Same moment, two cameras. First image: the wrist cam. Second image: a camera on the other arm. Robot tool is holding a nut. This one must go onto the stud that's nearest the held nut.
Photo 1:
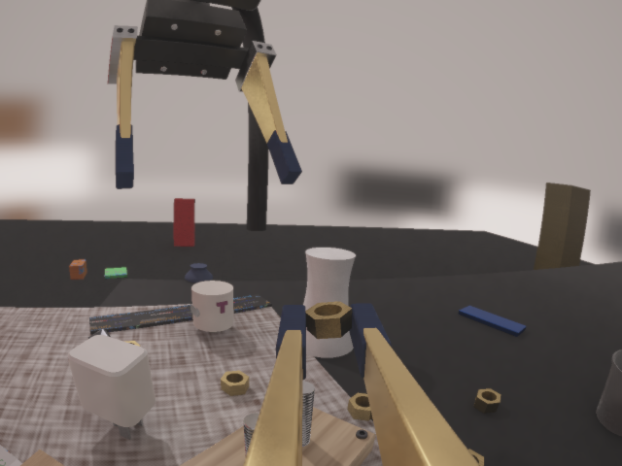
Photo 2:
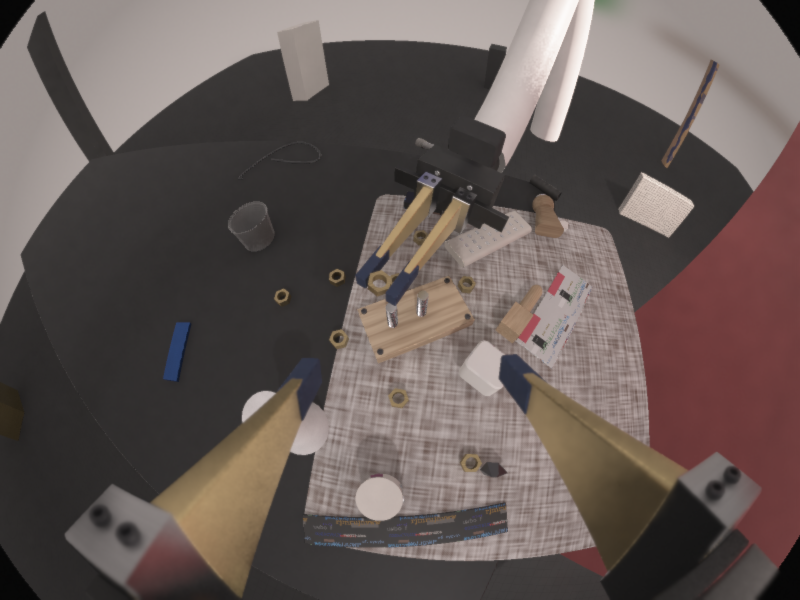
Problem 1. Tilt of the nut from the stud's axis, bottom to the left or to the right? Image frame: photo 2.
left
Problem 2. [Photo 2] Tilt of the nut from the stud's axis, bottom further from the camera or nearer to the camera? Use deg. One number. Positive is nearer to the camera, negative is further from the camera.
-6
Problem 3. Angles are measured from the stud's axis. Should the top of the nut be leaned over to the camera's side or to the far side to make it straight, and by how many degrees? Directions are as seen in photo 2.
To the far side, 6 degrees.
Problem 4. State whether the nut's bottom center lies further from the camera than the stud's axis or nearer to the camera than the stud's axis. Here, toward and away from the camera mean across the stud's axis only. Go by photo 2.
further
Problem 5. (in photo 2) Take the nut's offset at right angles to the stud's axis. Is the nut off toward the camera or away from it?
away
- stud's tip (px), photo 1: (303,387)
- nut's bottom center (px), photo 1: (329,329)
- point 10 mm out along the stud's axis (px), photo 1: (304,368)
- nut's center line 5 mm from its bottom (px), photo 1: (328,318)
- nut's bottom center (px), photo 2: (379,286)
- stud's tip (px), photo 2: (391,307)
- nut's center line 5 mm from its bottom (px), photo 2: (379,283)
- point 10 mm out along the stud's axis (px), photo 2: (390,301)
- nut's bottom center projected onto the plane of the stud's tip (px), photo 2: (381,303)
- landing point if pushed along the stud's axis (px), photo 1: (324,386)
